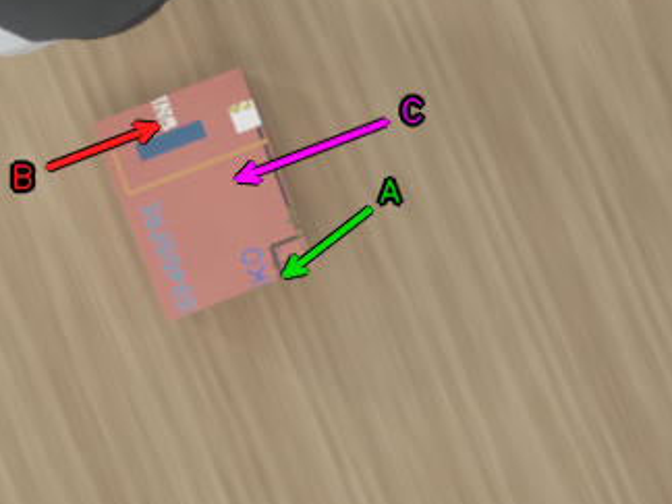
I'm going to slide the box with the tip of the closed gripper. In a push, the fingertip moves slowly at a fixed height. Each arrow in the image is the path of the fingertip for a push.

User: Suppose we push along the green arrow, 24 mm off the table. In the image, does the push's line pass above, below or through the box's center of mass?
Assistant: Below it

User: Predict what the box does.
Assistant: It slides, and turns clockwise by about 20° (seen from above).
